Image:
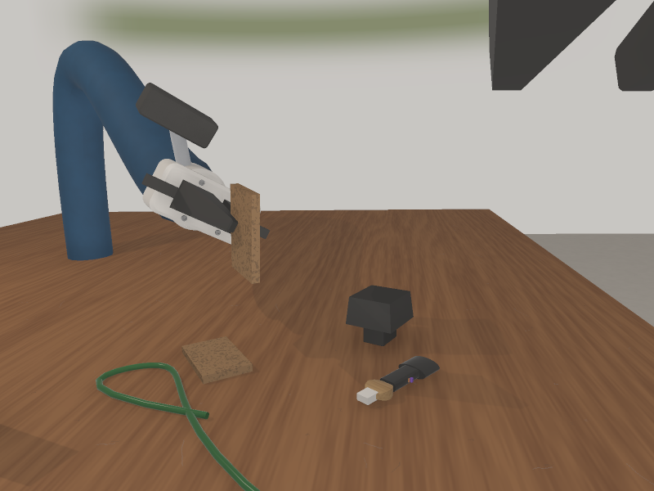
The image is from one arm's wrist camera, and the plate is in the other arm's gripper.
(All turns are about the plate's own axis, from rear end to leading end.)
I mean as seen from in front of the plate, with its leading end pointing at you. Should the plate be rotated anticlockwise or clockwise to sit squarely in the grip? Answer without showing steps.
clockwise
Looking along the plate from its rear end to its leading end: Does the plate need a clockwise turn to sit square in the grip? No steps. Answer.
no
